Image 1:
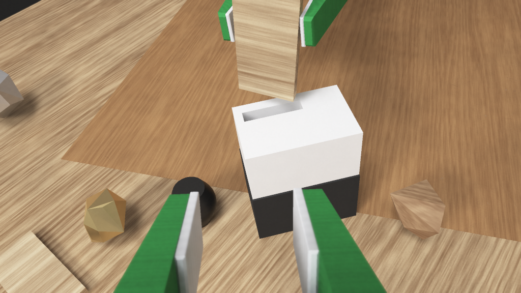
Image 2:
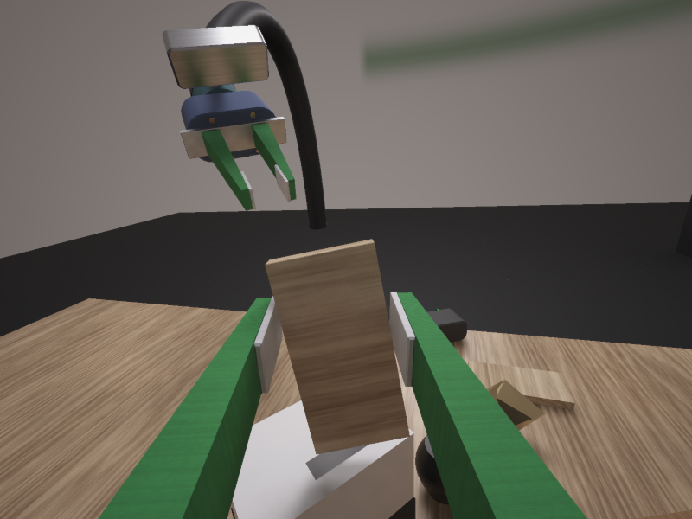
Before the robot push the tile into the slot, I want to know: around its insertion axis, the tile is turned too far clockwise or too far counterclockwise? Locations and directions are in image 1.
Too far clockwise

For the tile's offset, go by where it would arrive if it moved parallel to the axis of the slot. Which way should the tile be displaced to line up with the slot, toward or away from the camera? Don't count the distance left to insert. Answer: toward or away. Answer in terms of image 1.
toward

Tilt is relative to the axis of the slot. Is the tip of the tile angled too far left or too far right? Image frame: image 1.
Too far left

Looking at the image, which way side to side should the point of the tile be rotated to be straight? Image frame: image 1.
Right

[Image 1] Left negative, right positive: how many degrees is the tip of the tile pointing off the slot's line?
-4°

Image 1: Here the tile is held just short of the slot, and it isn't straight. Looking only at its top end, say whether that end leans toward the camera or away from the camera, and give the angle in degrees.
Toward the camera, 8°

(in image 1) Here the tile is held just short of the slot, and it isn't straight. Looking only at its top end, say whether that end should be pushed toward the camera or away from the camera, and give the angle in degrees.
Away from the camera, 8°

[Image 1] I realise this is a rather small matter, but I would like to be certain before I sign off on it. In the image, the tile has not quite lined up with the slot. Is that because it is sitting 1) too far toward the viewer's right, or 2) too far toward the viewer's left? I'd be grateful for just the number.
2

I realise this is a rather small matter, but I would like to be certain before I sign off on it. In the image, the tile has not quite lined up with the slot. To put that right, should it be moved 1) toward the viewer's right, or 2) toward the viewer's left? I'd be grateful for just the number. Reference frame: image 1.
1
